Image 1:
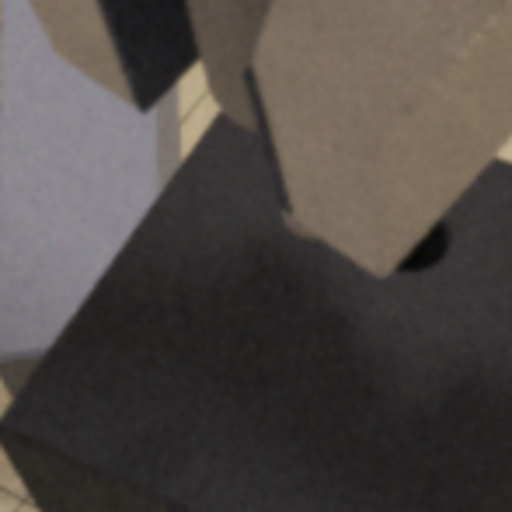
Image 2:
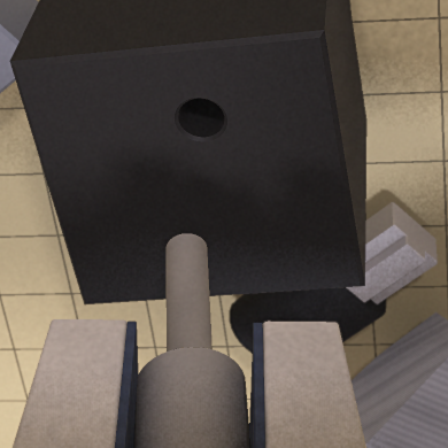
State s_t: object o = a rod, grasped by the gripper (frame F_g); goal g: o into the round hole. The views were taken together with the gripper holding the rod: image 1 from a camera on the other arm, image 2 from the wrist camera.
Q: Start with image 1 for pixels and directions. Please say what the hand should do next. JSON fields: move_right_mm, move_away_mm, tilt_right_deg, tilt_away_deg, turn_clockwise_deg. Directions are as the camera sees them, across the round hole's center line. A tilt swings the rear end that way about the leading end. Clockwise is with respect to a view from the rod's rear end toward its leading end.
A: {"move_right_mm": 7.3, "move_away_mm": 5.6, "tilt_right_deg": -4, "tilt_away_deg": 8, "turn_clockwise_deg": 0}
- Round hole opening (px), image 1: (412, 239)
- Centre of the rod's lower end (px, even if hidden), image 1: (315, 213)
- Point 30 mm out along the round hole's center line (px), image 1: (360, 19)
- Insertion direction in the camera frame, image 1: [0.07, 0.53, 0.85]
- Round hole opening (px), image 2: (200, 119)
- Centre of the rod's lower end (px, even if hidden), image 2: (186, 245)
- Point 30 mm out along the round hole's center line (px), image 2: (168, 270)
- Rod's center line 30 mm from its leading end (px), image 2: (192, 438)
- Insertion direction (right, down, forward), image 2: [0.08, -0.49, 0.87]
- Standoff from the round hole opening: 14.9 mm
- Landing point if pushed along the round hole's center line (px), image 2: (200, 174)
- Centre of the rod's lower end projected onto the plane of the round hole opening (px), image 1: (344, 311)

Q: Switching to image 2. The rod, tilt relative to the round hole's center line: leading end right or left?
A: Left

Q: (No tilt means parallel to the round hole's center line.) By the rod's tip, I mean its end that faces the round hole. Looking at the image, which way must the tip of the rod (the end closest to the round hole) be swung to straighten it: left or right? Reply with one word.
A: right
